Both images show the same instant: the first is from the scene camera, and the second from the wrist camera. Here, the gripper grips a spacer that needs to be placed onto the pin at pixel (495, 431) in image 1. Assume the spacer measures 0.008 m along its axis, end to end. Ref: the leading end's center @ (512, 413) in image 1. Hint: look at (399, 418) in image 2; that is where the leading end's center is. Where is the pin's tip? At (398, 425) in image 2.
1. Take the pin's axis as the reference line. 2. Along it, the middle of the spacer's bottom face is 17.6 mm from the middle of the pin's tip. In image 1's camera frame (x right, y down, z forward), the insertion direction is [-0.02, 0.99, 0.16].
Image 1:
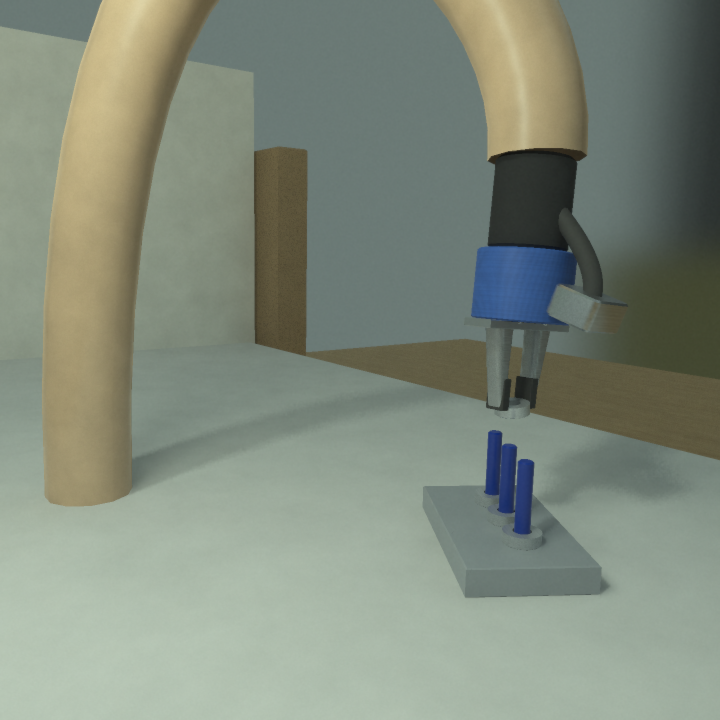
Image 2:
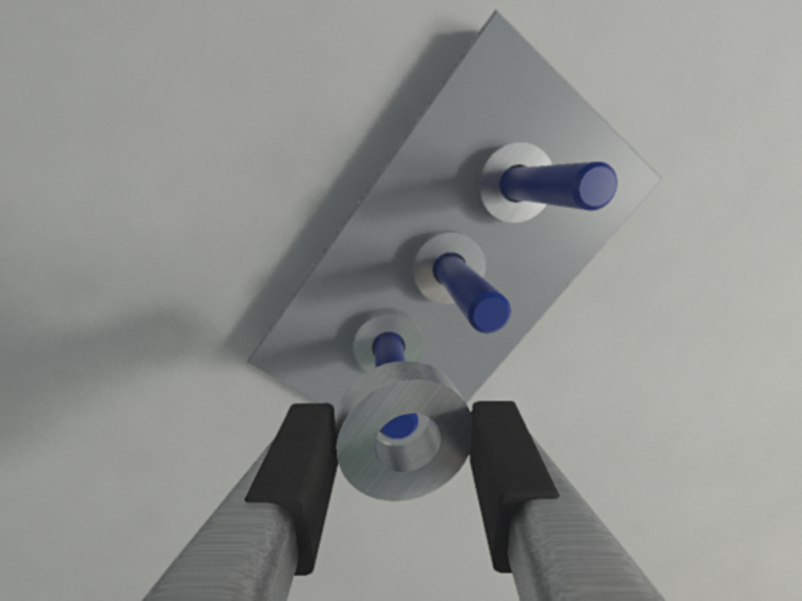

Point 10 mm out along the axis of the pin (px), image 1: (495, 419)
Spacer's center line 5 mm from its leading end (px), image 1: (511, 407)
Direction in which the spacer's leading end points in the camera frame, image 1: [0.06, 0.97, 0.24]
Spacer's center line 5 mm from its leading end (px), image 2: (404, 432)
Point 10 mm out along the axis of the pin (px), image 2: (401, 450)
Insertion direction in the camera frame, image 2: [-0.10, -0.30, 0.95]
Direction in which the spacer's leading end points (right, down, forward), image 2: [-0.21, -0.28, 0.94]
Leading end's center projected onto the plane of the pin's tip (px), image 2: (394, 378)
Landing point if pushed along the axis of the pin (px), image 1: (510, 435)

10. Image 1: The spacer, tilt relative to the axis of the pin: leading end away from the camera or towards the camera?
Away

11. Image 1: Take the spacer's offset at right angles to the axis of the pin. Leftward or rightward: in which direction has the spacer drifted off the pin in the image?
Rightward

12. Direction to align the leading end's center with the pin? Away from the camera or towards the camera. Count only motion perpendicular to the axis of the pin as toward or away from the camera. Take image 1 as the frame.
Away

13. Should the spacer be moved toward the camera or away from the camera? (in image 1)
away from the camera

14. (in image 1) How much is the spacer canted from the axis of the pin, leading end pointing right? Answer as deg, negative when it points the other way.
3

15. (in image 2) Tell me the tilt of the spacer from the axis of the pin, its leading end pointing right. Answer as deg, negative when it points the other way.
-7

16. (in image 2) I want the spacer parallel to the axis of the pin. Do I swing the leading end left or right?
Right

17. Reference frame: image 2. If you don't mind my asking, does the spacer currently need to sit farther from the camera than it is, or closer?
farther

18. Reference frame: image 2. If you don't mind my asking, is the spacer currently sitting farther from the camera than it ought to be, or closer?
closer
